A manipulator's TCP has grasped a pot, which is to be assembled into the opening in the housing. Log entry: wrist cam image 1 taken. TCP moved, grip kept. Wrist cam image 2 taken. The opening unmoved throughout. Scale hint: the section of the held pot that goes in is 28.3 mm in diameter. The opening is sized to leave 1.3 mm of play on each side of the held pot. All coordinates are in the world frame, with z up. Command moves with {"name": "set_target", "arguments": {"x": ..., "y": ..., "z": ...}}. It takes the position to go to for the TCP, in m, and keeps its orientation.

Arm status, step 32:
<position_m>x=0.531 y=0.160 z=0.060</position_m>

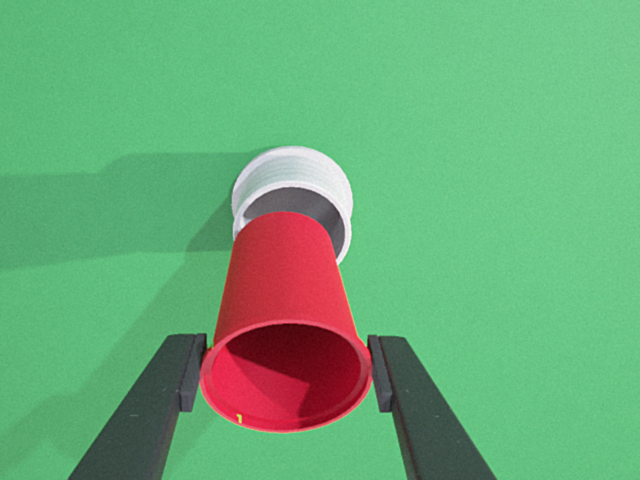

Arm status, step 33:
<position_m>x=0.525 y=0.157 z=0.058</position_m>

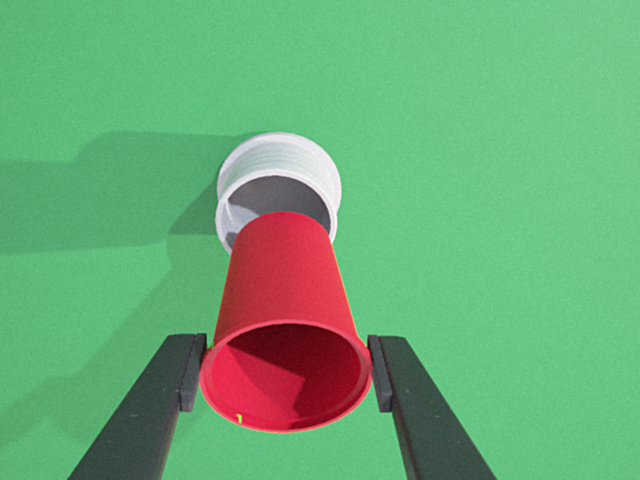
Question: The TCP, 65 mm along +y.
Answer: {"name": "set_target", "arguments": {"x": 0.525, "y": 0.222, "z": 0.058}}
